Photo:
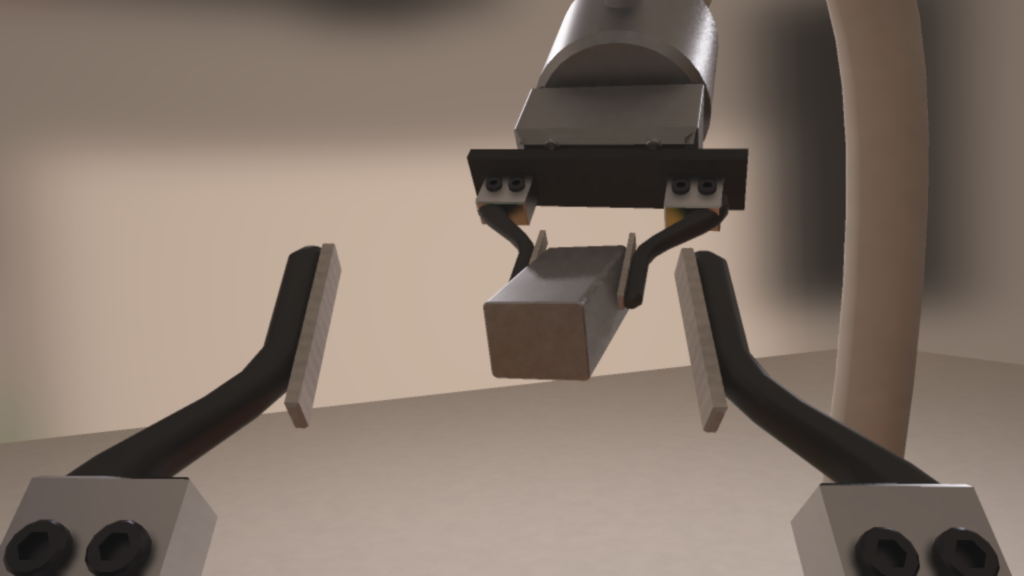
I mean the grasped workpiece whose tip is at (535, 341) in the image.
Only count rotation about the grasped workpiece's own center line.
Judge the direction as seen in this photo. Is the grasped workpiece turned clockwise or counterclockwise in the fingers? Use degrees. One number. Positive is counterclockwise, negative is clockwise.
4.6
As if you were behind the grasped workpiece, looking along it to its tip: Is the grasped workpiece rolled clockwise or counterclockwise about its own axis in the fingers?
clockwise
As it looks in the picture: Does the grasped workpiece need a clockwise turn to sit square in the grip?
yes
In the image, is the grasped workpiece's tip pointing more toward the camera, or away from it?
toward
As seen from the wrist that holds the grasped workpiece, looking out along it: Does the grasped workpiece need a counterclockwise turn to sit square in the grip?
yes
